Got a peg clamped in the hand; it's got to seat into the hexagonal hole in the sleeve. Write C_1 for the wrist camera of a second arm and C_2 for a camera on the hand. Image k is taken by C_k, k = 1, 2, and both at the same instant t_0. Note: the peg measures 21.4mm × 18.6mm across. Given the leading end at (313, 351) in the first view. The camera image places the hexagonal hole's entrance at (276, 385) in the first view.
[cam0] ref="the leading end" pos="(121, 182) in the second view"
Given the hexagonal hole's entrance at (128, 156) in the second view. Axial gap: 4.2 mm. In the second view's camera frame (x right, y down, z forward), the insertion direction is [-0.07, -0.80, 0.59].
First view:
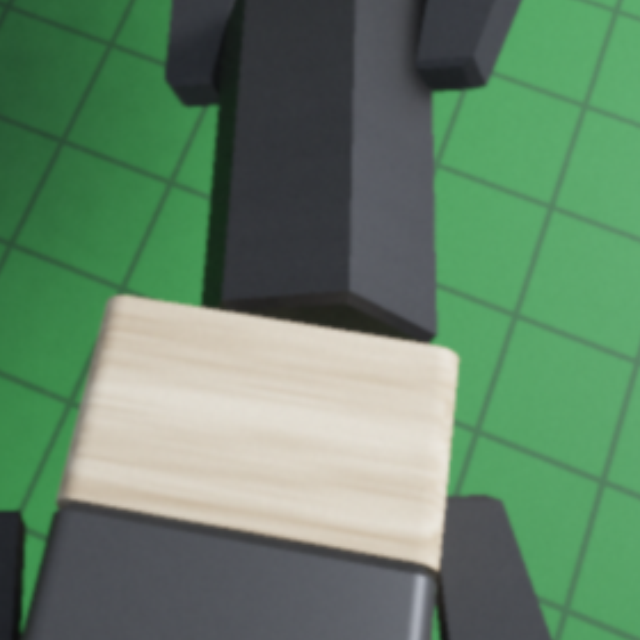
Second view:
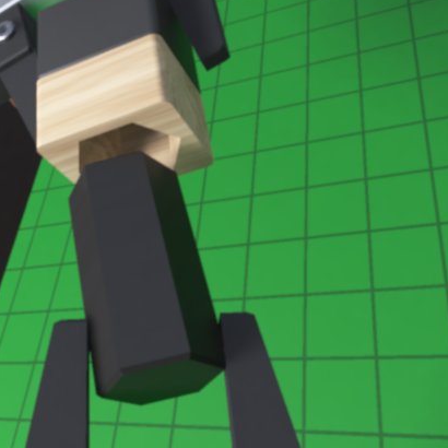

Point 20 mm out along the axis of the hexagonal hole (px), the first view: (311, 184)
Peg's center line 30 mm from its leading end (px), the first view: (323, 70)
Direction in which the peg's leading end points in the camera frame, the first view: [-0.08, 0.82, -0.56]
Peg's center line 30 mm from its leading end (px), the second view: (152, 332)
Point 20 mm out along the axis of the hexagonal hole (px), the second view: (137, 251)
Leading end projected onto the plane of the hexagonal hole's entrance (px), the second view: (119, 163)
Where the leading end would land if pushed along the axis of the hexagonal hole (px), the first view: (306, 397)
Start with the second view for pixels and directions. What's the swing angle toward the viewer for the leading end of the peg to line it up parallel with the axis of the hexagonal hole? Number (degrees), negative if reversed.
+2.7
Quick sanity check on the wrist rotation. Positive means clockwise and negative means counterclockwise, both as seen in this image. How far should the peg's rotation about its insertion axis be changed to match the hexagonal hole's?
-16.9°
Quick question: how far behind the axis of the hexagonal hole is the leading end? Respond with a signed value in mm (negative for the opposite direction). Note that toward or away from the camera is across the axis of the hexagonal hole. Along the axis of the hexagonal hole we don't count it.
+2.4
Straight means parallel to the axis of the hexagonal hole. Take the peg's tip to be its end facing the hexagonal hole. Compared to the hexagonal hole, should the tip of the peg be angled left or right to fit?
Right.
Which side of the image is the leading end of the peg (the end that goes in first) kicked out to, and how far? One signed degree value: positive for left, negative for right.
5.8°
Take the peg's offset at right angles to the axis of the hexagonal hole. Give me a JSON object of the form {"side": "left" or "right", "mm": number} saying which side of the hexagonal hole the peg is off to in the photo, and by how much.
{"side": "left", "mm": 1.7}
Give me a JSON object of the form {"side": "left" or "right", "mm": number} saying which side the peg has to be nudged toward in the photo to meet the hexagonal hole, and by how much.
{"side": "right", "mm": 1.7}
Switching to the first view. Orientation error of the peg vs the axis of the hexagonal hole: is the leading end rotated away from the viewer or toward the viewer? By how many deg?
Toward, 0.1°
